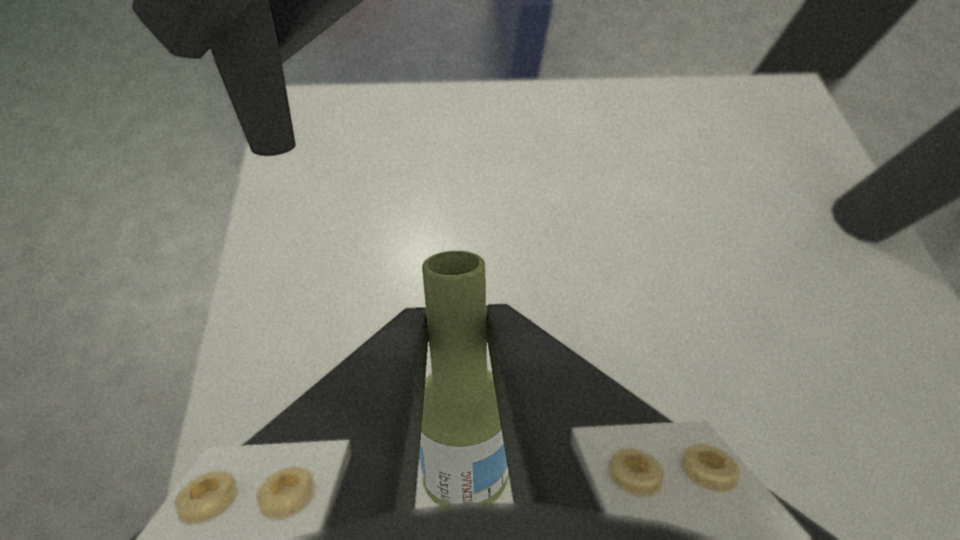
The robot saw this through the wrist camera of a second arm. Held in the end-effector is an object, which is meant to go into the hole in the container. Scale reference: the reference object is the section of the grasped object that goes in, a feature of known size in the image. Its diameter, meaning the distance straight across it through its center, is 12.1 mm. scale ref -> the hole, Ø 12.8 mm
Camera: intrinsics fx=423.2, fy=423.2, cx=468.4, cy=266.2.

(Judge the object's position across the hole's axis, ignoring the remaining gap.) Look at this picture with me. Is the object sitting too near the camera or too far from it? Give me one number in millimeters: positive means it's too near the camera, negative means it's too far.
-15.0 mm
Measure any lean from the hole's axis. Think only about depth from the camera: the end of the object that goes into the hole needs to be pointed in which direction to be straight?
Toward the camera
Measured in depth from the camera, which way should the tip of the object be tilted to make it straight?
Toward the camera
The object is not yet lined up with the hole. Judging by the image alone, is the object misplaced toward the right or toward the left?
Toward the left
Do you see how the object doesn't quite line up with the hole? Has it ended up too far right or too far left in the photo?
It's ended up too far left.
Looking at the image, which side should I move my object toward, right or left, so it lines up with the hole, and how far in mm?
Right, 37.0 mm
